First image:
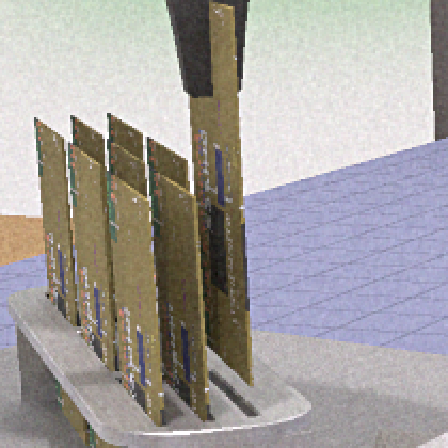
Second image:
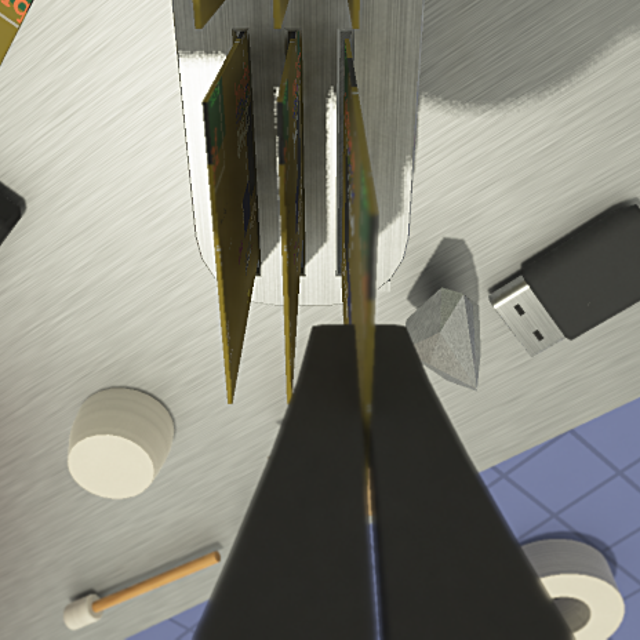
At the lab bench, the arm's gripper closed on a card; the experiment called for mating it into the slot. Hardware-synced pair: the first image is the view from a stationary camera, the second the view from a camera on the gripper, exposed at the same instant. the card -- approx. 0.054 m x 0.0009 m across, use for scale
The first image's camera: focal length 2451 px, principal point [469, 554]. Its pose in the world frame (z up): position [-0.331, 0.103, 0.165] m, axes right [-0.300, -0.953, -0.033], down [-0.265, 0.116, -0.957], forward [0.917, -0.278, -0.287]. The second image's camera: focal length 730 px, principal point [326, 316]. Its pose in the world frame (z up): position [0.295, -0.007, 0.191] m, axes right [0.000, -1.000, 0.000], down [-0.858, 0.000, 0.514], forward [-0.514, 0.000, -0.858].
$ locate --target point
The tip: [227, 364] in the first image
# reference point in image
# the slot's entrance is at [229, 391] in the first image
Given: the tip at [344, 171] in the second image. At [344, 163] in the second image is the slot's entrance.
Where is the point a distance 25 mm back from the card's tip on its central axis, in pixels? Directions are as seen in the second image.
[348, 218]
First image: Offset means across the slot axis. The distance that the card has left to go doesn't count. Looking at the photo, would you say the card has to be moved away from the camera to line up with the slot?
No
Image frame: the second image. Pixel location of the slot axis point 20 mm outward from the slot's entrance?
[346, 197]
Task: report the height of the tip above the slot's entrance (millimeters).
6.7
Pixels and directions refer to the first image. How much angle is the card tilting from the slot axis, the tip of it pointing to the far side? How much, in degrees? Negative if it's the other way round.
0
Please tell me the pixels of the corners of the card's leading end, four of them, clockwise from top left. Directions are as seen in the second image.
[344, 45], [348, 45], [345, 277], [341, 277]
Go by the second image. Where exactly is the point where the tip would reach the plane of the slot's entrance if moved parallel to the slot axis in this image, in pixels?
[344, 160]
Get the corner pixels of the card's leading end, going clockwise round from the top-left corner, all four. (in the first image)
[204, 344], [207, 343], [252, 385], [248, 386]
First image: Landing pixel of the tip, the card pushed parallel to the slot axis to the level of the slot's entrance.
[229, 391]
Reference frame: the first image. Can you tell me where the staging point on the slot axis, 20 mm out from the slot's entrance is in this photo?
[224, 310]
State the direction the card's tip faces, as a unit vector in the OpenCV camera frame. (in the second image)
[-0.01, -0.52, 0.85]
